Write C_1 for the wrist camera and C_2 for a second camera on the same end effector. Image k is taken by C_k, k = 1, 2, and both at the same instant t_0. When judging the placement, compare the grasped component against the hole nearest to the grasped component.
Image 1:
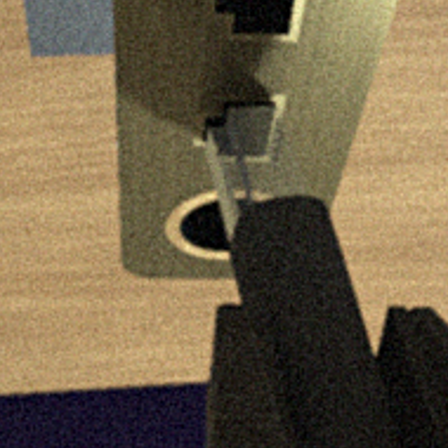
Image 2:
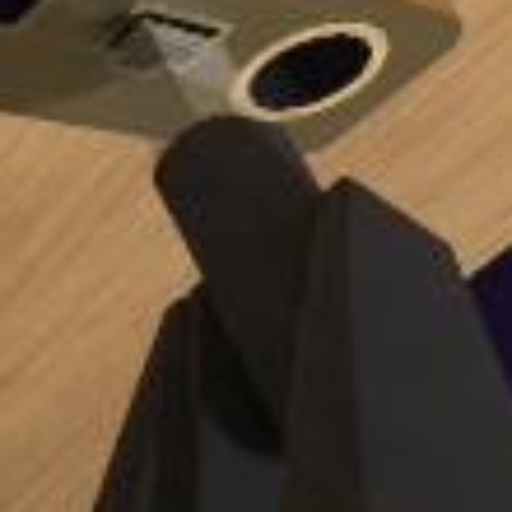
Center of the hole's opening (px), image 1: (245, 129)
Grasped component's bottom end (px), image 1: (247, 134)
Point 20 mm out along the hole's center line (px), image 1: (259, 257)
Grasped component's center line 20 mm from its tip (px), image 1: (286, 263)
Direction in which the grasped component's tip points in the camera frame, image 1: [-0.16, -0.91, 0.39]
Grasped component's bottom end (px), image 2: (162, 48)
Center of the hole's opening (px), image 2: (164, 38)
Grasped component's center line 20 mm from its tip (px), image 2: (240, 190)
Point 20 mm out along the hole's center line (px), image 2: (222, 196)
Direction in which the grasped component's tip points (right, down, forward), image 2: [-0.43, -0.71, 0.56]
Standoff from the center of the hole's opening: 2 mm
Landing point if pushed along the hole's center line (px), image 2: (157, 36)
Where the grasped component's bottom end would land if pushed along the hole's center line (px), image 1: (246, 124)
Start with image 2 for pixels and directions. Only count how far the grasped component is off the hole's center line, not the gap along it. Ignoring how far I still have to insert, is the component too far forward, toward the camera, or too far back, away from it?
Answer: It's too far forward.
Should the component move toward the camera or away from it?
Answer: away
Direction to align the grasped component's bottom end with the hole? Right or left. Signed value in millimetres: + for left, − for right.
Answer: -1
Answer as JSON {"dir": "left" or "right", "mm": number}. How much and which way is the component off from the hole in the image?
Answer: {"dir": "left", "mm": 1}
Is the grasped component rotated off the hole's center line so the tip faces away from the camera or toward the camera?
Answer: Away
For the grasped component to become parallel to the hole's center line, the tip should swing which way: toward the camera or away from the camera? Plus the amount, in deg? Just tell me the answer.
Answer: 5° toward
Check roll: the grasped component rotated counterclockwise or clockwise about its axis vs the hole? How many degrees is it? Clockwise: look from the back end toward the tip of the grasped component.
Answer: 2° clockwise
